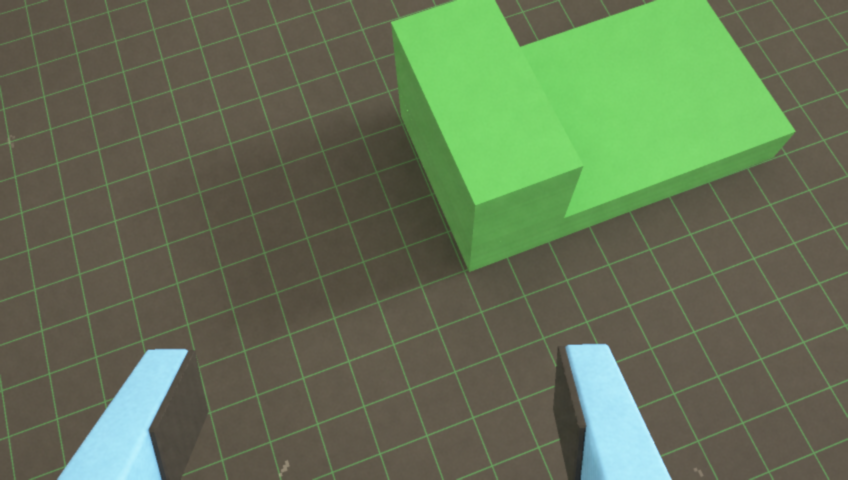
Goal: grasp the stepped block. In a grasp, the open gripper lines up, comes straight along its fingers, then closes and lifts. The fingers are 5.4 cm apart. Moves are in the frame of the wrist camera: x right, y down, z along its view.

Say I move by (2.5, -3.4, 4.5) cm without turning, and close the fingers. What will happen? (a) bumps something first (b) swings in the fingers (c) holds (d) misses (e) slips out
e

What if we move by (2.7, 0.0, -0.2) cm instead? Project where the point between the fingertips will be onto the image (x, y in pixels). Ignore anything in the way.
(557, 382)

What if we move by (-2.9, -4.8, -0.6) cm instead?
(172, 56)

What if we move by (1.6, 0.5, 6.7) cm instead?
(459, 345)

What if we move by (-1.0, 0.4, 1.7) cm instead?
(328, 381)

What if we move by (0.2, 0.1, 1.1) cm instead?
(392, 372)

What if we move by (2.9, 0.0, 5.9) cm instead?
(517, 331)
